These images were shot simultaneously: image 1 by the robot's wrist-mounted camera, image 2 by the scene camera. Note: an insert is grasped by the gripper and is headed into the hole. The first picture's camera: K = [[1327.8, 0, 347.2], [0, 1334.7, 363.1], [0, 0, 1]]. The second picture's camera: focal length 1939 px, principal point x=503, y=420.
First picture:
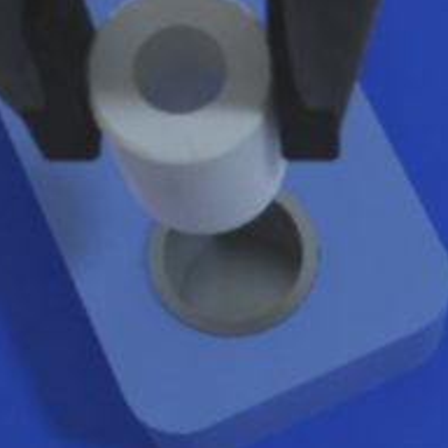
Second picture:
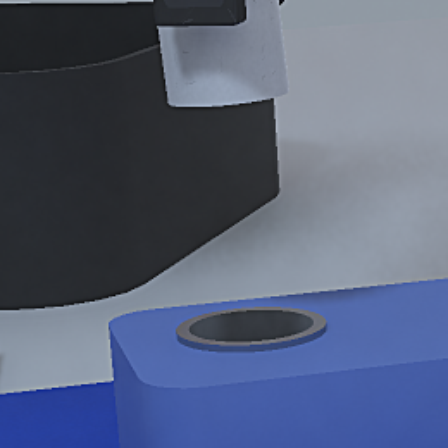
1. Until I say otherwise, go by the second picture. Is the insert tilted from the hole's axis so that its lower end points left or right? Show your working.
Lower end at x=229, y=96
10 mm back along its center line: x=221, y=39
If it were straight, that would be at x=225, y=38
The difference has a component of 3.3 px left
At about 5.83 px/mm, that's 3.3 / 5.83 = 0.6 mm
Its back end leans asin(0.6 / 10) = 3° that way, so its lower end points right
Answer: right
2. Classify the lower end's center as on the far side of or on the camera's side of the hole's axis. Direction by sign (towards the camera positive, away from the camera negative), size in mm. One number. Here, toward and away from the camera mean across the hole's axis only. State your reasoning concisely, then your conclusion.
The second picture: lower end at x=229, y=96, hole at x=251, y=325
The first picture: lower end at x=204, y=155, hole at x=233, y=253
Let g be the gap along the axis, d the offset away from the second picture's camera, and s the offset to the right in the second picture
s ≈ -1.2 mm
In the second picture it looks 40.0 mm out along the axis: 0.97 g + 0.25 d = 40.0
In the first picture it looks -0.5 mm across the axis (right is positive): -1.0 d - 0.01 s = -0.5
Solving: g = 41.1 mm, d = 0.5 mm
Answer: -0.5
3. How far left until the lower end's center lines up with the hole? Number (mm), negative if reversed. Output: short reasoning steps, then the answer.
Lower end at x=229, y=96, hole at x=251, y=325
Gap along the axis ≈ 41.2 mm
Pushed straight in, it lands at x=245, y=325
Its miss has a component of 6.5 px left
Scale that way ≈ 5.57 px/mm
Offset = 6.5 / 5.57 = 1.2 mm
Answer: -1.2
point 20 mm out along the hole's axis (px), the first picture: x=221, y=207
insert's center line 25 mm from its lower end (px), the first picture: x=181, y=75
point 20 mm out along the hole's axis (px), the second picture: x=244, y=216
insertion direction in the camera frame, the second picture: [0.03, 0.95, 0.30]
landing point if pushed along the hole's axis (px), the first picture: x=231, y=261
